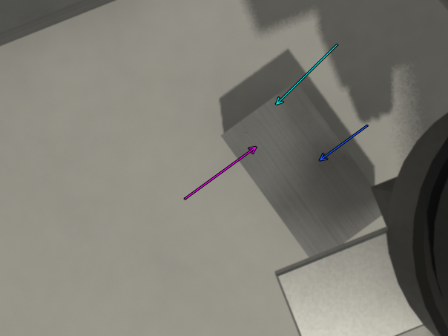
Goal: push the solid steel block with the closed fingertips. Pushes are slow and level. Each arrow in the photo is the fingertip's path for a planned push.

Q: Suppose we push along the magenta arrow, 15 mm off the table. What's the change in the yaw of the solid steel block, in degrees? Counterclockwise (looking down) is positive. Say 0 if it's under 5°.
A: -21
